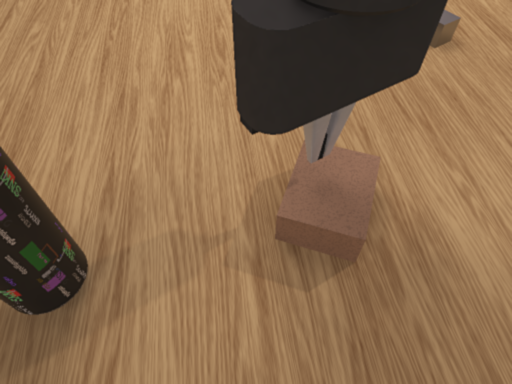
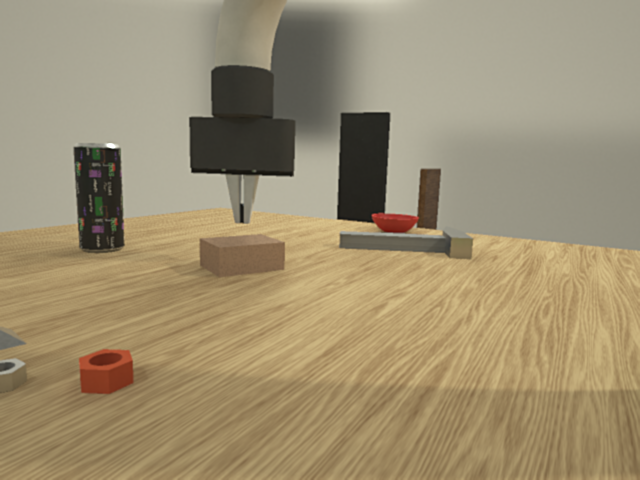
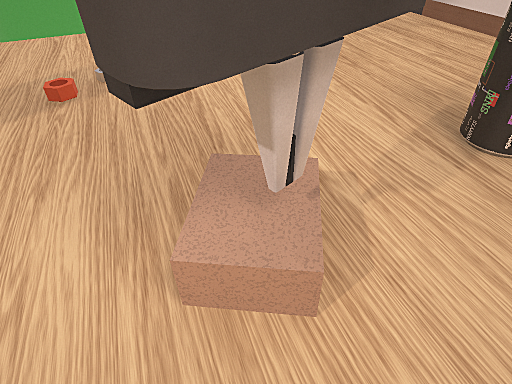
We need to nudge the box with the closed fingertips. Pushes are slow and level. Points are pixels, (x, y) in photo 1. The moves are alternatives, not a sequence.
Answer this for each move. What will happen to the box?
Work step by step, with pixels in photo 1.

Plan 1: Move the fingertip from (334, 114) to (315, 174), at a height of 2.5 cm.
Center of mass: (328, 197)
Looking along the push, its line passes 1.4 cm right of the center of mass.
Pushing on the right turns it counterclockwise.
Answer: It slides, and turns counterclockwise by about 20° (seen from above).

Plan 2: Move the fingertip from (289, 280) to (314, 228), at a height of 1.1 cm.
Center of mass: (328, 197)
The line of the push goes through the center of mass.
That leaves almost no lever to turn it.
Answer: It slides along with almost no turn.

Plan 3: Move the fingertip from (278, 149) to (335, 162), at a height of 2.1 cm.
Center of mass: (328, 197)
Looking along the push, its line passes 3.2 cm left of the center of mass.
Pushing on the left turns it clockwise.
Answer: It slides, and turns clockwise by about 30° (seen from above).
